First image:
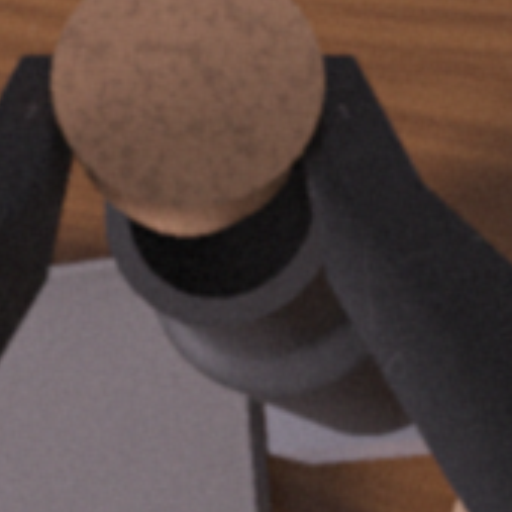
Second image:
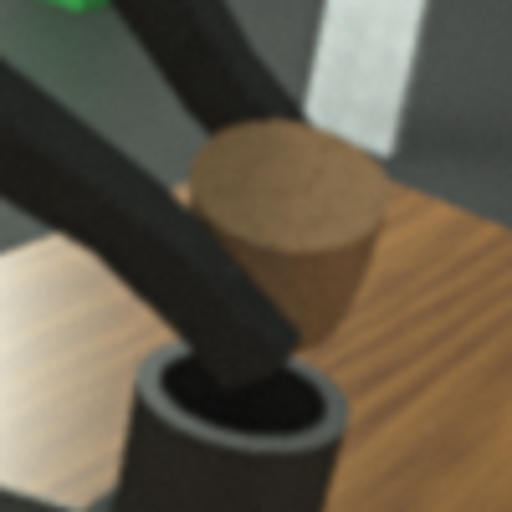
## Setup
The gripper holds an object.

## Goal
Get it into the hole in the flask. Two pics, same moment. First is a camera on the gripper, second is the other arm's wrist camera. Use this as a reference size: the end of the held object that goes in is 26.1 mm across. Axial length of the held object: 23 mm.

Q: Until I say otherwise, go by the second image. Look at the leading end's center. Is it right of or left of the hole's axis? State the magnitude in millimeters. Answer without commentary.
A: right, 1 mm
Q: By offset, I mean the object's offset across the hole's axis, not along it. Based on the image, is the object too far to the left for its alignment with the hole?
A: No
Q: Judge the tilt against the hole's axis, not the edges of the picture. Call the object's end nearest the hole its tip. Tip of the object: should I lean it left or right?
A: Left.
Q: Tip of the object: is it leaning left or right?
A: Right.
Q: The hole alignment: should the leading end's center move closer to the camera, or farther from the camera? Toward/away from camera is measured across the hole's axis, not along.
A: farther
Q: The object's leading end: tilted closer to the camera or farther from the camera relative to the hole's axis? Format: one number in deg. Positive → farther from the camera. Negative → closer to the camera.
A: 18.0
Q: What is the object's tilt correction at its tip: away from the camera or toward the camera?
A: The tip needs 18.0° toward the camera.
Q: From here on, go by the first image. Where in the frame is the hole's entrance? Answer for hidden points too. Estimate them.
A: (219,196)
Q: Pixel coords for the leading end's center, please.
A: (187,147)
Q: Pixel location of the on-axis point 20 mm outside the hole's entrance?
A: (170,150)
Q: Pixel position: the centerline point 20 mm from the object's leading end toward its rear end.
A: (187,83)
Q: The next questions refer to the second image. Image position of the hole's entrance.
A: (243,391)
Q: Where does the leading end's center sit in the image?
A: (272,303)
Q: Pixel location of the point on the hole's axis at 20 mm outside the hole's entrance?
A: (269,273)
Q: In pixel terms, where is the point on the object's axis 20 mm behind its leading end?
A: (287,199)
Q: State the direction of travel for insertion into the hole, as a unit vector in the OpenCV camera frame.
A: [-0.11, 0.87, 0.48]
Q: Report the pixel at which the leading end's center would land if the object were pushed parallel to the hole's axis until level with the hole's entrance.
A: (251,397)
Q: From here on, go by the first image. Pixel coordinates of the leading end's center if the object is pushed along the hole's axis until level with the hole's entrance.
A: (224,183)
